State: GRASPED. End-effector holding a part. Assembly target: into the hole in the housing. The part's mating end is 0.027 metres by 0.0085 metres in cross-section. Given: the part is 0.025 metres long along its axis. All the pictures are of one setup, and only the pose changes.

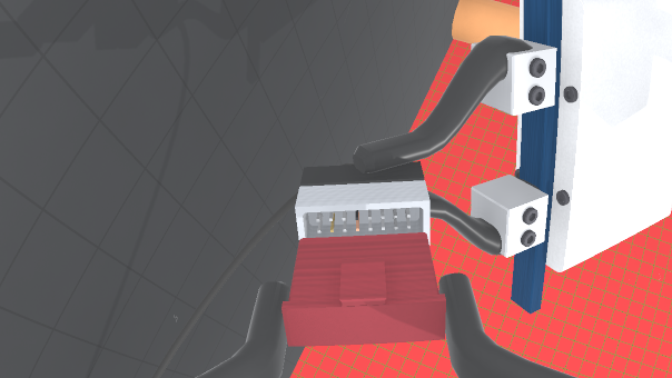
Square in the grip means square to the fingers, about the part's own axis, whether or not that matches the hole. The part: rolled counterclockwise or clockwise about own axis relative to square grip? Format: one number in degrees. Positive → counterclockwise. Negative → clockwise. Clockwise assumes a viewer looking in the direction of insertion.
0
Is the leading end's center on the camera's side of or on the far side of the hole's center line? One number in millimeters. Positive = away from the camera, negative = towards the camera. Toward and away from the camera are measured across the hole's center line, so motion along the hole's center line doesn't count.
0
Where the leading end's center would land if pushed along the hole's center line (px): x=363, y=227

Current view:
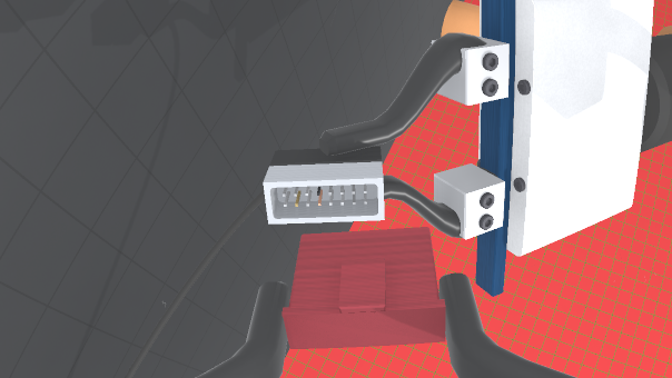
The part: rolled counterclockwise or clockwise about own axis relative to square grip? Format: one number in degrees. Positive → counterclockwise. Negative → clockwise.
2
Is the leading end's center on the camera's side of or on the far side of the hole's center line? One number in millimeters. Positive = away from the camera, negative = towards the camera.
-3
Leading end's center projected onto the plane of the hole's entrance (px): x=365, y=192

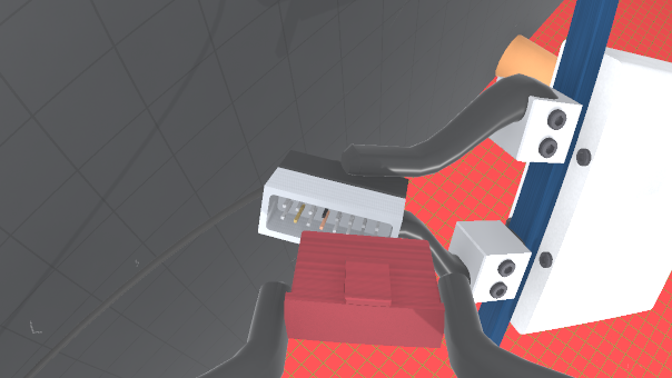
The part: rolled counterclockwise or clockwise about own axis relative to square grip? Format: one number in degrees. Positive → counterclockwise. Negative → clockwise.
-8
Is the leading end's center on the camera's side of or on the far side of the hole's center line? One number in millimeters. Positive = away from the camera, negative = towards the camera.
1
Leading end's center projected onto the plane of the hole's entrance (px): x=366, y=244

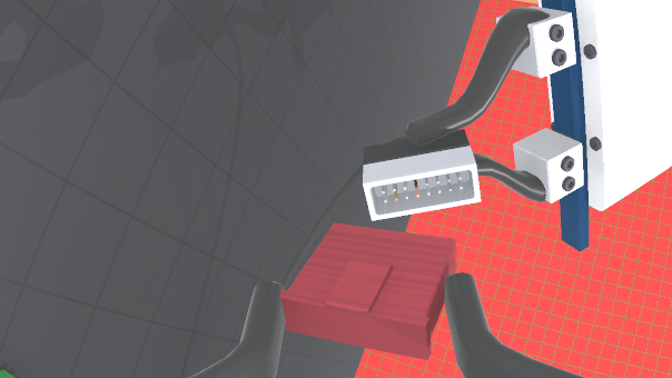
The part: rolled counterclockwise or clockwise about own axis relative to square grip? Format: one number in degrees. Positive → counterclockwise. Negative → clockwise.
4
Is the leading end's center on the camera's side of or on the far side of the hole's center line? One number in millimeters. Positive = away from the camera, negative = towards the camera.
-8
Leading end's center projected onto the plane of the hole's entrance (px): x=390, y=170
